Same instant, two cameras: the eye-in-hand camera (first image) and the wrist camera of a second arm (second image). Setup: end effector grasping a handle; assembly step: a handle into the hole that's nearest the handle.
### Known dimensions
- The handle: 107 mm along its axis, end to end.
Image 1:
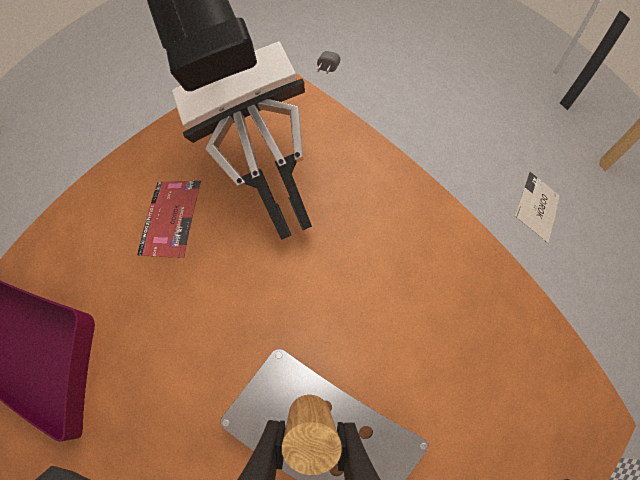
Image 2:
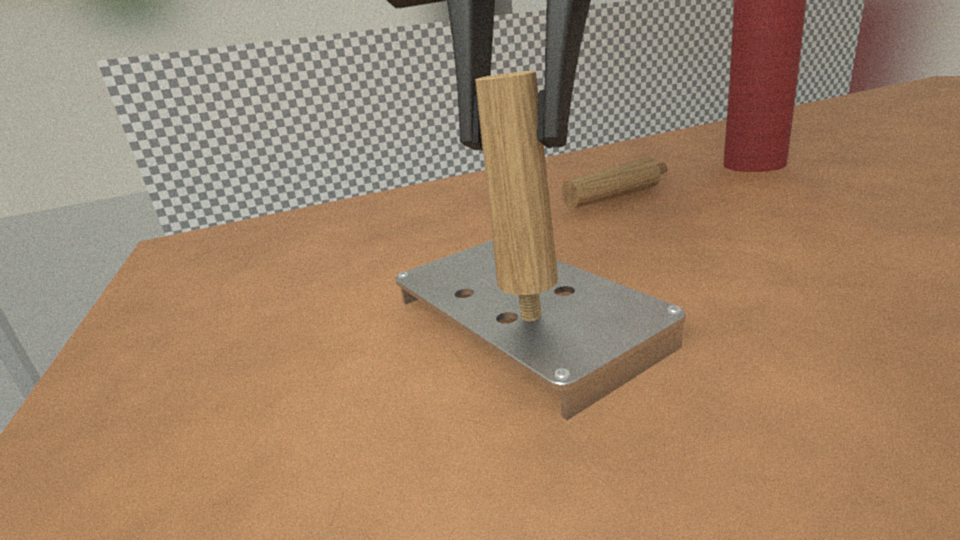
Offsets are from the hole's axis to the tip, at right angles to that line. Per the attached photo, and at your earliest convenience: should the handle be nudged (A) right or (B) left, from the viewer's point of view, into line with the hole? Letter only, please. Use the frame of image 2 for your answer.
B
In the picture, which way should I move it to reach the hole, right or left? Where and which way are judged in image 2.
left
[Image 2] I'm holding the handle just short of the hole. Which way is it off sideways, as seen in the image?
Right.
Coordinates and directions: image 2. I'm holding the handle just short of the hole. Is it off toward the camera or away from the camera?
It's off toward the camera.
